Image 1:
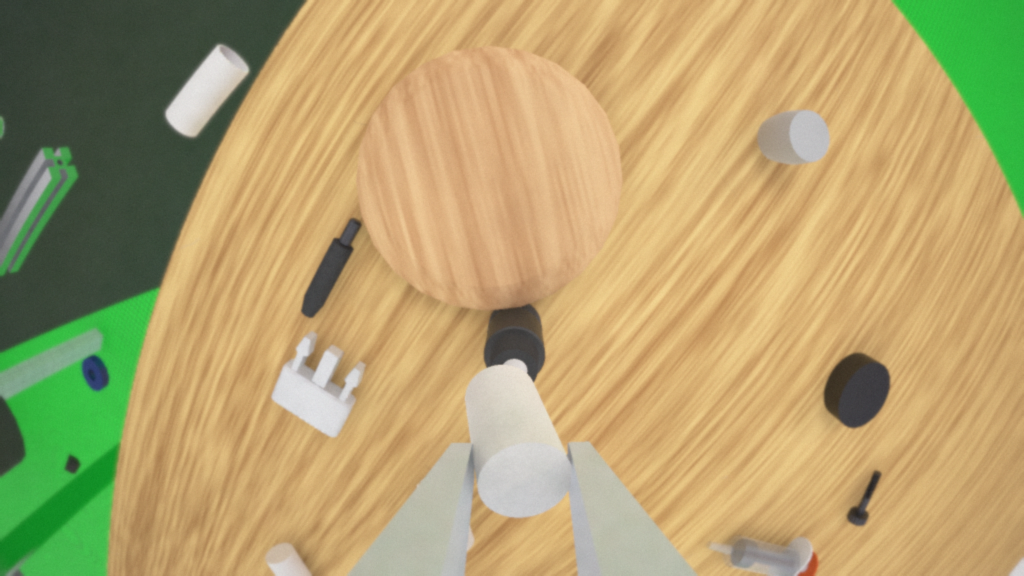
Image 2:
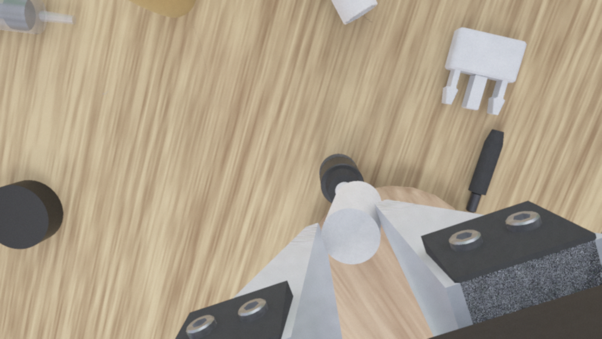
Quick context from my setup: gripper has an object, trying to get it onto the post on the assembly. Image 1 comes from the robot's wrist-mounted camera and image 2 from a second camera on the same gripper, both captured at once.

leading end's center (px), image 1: (500, 396)
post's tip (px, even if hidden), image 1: (513, 382)
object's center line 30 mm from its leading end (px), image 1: (520, 463)
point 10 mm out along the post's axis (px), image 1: (513, 398)
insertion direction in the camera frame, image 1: [0.01, -0.23, 0.97]
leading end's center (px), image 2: (357, 203)
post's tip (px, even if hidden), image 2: (345, 195)
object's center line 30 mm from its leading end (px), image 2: (351, 229)
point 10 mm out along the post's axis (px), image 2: (347, 200)
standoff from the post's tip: 13 mm
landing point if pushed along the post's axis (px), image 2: (354, 196)
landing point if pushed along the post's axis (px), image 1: (502, 377)
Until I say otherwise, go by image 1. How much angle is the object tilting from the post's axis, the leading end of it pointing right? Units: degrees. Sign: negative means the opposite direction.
-10
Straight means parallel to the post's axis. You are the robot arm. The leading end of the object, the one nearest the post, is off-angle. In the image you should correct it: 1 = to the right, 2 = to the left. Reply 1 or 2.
1
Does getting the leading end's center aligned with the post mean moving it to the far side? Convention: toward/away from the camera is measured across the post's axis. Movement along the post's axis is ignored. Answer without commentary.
yes
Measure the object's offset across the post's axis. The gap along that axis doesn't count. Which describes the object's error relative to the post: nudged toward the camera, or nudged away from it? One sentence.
It's nudged toward the camera.
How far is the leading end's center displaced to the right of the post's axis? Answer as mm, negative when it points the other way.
-3
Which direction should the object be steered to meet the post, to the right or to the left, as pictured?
It should be steered to the right.
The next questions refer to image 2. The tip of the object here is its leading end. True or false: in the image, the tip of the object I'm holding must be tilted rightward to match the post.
False
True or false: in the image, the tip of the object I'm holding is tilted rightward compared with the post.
True
